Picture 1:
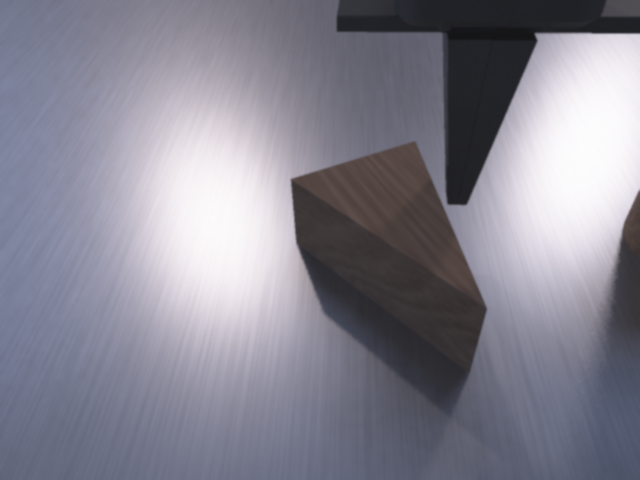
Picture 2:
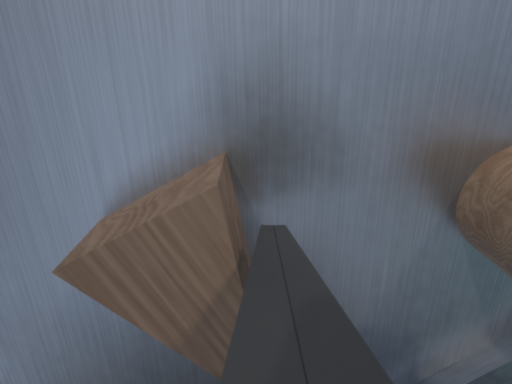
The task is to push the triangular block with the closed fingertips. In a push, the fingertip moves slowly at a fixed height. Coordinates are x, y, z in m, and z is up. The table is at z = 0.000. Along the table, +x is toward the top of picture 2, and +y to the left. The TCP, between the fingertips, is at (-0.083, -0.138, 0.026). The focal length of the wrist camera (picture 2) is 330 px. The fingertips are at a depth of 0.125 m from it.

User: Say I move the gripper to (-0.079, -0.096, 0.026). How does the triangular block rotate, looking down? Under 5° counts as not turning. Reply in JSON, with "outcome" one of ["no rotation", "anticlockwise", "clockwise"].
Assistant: {"outcome": "anticlockwise"}

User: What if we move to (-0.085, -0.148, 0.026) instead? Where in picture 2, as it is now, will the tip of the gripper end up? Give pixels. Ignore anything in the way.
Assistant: (299, 237)

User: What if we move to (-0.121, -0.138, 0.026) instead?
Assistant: (270, 314)
